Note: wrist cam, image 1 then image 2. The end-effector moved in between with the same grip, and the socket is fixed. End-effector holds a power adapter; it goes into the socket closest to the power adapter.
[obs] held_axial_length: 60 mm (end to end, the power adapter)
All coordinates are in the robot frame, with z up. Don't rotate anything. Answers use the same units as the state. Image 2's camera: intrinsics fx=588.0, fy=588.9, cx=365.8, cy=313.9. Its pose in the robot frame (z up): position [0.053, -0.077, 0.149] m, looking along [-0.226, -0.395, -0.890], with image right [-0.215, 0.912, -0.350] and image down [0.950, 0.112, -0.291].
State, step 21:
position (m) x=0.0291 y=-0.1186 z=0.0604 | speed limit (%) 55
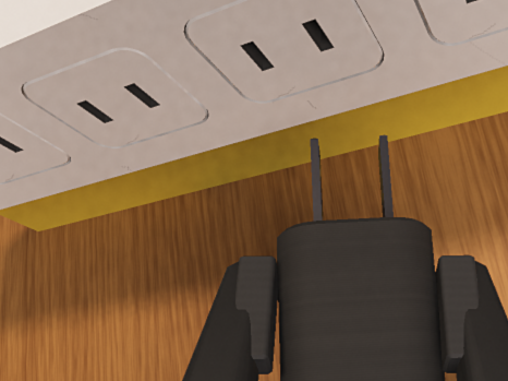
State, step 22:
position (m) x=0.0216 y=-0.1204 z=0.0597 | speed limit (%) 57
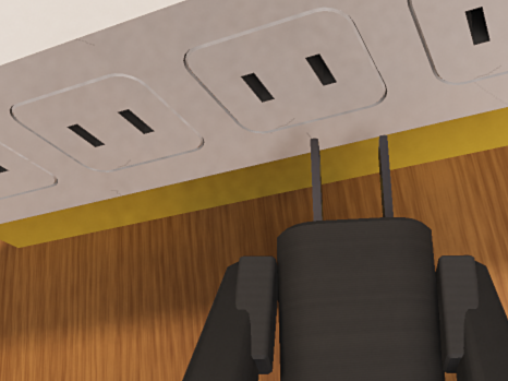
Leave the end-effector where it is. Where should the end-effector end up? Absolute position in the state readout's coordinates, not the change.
x=0.0216 y=-0.1204 z=0.0597

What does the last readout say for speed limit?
57%
